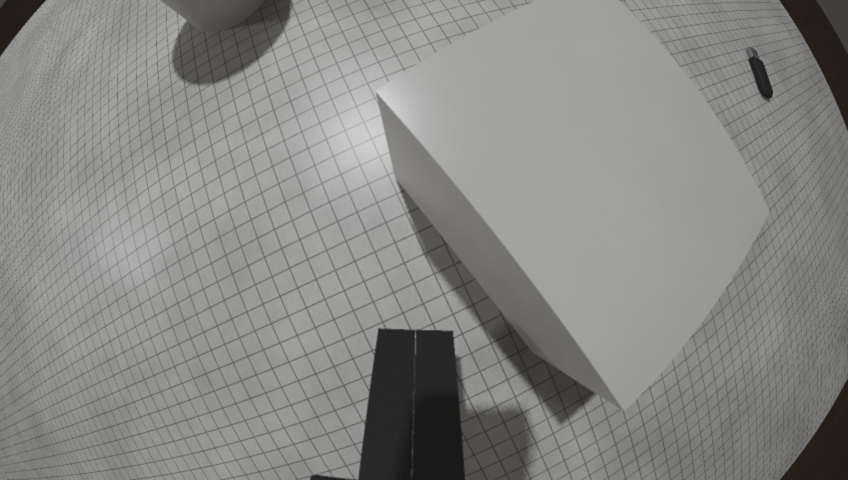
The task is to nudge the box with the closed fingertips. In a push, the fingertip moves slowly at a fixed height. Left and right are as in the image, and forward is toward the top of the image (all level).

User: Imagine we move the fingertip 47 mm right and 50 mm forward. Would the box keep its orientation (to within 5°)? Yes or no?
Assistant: Yes

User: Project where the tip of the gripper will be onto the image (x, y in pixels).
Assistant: (541, 207)

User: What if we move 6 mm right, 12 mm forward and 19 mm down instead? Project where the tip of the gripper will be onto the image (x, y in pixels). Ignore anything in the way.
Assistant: (430, 309)
